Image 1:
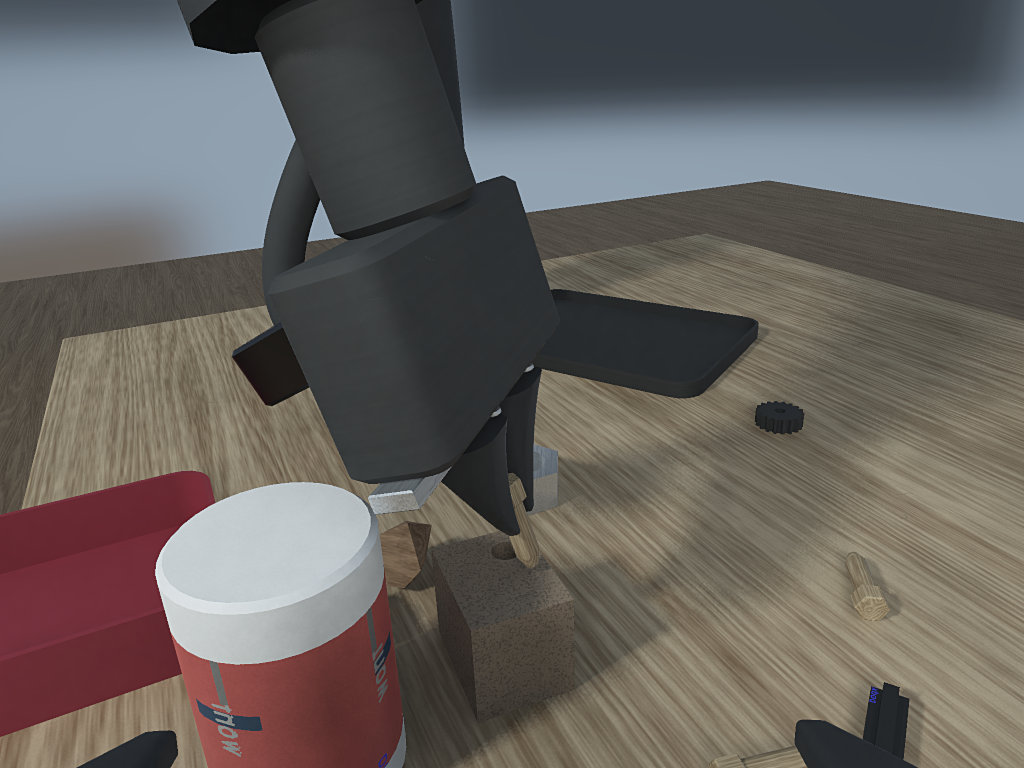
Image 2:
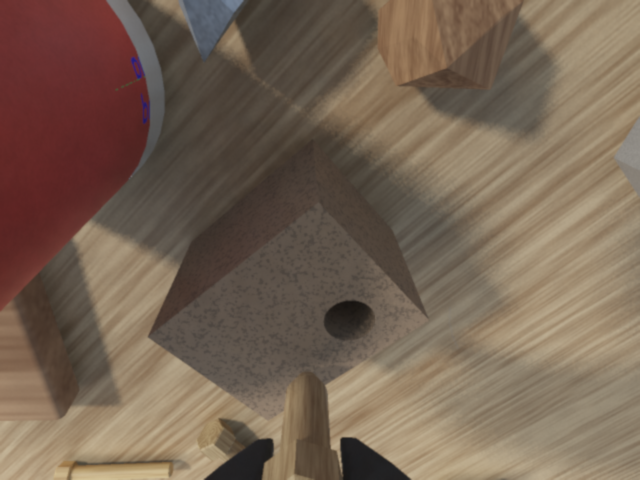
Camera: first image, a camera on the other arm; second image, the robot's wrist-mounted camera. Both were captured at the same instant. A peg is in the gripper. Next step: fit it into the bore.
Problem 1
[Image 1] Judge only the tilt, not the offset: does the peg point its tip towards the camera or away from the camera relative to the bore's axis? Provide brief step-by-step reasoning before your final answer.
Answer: Tip at (532,563)
10 mm back along its center line: (523,540)
If it were straight, that would be at (531,540)
The difference has a component of 1.2 px away from the camera
At about 1.68 px/mm, that's 1.2 / 1.68 = 0.7 mm
Its back end leans asin(0.7 / 10) = 4° that way, so its tip points towards the camera
Final answer: Towards
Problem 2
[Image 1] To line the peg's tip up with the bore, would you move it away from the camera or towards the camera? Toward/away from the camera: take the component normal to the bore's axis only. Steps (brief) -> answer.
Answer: Image 1: tip at (532,563), bore at (505,550)
Image 2: tip at (307,381), bore at (349,321)
Let g be the gap along the axis, d the offset away from image 1's camera, and s the offset to the right in image 1
s ≈ 9.6 mm
In image 1 it looks -5.0 mm out along the axis: 0.8 g + 0.6 d - 0.01 s = -5.0
In image 2 it looks -11.4 mm across the axis (right is positive): 0.98 d + 0.19 s = -11.4
Solving: g = 4.0 mm, d = -13.5 mm
Final answer: Away
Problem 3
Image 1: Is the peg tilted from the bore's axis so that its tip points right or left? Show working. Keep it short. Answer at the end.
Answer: Tip at (532,563)
10 mm back along its center line: (523,540)
If it were straight, that would be at (531,540)
The difference has a component of 7.7 px left
At about 2.79 px/mm, that's 7.7 / 2.79 = 2.8 mm
Its back end leans asin(2.8 / 10) = 16° that way, so its tip points right
Final answer: Right
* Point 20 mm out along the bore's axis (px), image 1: (503,506)
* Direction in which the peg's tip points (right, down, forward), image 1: [0.31, 0.90, 0.30]
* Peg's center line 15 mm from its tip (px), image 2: (306,425)
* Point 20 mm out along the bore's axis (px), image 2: (361,397)
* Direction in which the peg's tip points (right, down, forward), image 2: [-0.02, -0.21, 0.98]
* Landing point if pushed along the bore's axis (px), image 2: (306,367)
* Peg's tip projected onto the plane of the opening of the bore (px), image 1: (532,572)
